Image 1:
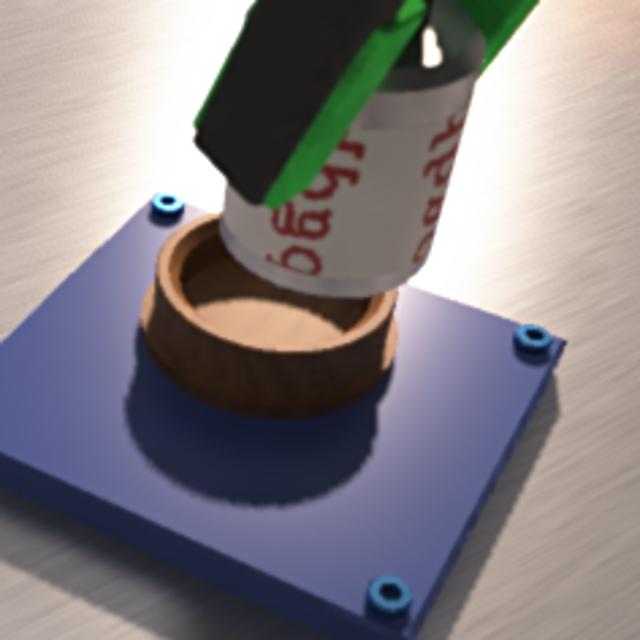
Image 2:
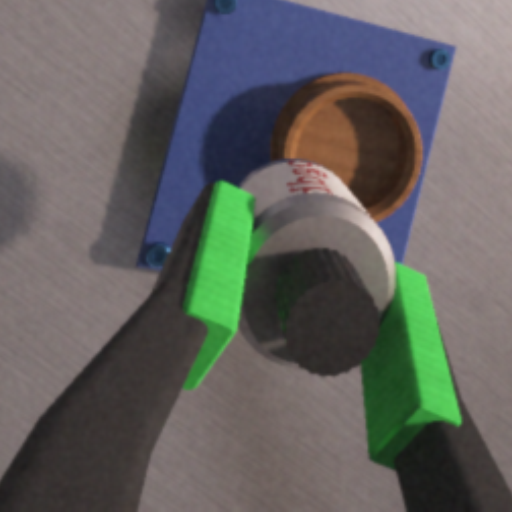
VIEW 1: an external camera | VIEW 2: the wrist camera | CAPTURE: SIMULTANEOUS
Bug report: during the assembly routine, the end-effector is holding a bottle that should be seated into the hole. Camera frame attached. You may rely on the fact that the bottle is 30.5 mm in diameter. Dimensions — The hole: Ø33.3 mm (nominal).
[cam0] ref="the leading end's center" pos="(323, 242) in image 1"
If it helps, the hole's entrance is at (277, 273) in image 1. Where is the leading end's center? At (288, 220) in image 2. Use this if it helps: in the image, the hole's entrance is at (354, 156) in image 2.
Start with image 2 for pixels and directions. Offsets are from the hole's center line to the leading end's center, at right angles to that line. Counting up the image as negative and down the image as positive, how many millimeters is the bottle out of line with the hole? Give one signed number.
+8.0 mm

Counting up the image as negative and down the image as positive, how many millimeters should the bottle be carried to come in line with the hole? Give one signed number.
-8.0 mm

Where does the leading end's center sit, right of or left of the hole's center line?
Left

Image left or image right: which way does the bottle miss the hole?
Image left

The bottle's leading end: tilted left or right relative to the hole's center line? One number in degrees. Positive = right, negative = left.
0
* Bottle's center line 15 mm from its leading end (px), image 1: (341, 149)
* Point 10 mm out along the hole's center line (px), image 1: (284, 224)
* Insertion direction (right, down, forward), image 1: [-0.06, 0.66, 0.74]
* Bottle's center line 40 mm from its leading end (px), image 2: (325, 309)
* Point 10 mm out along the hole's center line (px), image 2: (364, 166)
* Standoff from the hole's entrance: 23.4 mm
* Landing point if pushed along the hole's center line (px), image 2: (276, 189)
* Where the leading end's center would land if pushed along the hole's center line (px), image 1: (300, 365)
